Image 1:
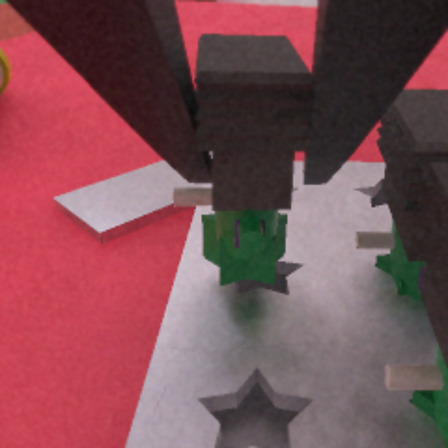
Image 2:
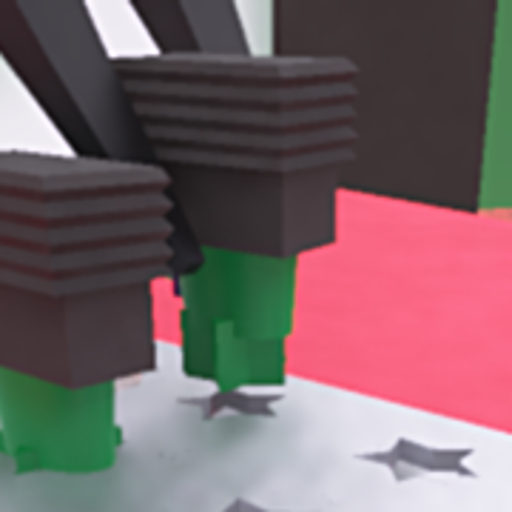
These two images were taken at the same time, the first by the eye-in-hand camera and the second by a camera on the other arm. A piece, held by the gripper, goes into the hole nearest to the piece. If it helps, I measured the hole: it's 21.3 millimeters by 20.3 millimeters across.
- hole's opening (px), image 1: (262, 272)
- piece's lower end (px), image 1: (245, 265)
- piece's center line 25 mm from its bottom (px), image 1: (247, 169)
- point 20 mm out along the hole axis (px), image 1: (261, 200)
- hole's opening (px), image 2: (233, 403)
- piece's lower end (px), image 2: (240, 376)
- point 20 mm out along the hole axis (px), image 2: (230, 287)
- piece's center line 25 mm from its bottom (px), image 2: (234, 230)
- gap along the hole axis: 3.6 mm
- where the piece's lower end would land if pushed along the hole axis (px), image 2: (240, 396)
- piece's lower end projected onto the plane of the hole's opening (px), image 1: (245, 277)
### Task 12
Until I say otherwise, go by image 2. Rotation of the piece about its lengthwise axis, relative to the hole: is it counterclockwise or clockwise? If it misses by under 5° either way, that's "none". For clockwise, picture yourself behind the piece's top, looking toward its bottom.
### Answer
counterclockwise
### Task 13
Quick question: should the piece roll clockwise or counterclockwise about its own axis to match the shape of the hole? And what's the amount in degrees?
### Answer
clockwise, 7°
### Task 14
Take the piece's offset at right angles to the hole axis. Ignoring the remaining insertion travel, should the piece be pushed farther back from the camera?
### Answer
No.
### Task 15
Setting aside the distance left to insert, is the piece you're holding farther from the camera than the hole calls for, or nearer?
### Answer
Farther
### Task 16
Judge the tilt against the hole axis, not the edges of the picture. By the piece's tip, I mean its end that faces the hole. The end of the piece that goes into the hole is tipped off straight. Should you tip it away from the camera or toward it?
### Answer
toward
